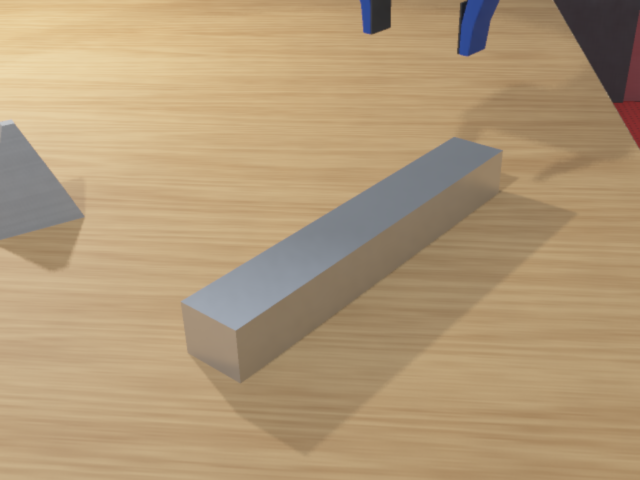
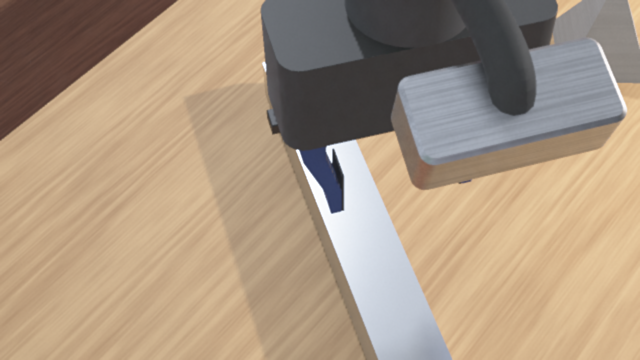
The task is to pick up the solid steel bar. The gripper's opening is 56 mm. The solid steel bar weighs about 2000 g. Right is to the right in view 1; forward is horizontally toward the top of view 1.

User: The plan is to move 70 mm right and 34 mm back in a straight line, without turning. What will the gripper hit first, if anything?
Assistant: Nothing
